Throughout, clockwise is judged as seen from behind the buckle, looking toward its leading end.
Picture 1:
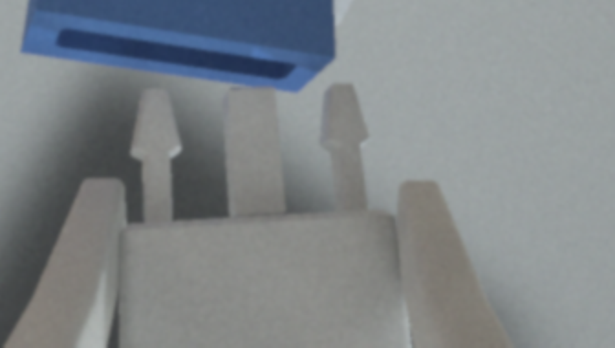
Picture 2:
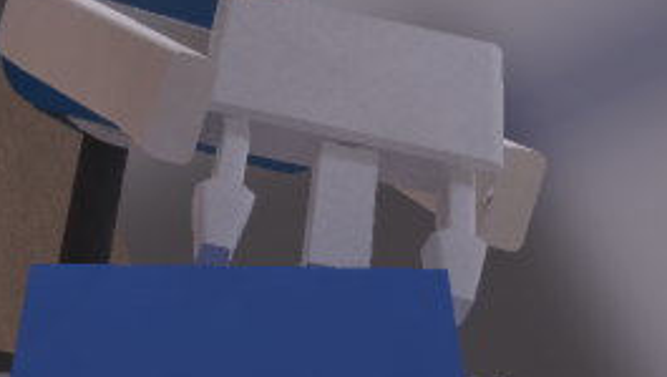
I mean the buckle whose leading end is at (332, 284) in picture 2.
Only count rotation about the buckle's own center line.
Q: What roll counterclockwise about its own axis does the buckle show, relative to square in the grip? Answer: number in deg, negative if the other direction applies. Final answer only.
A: -11
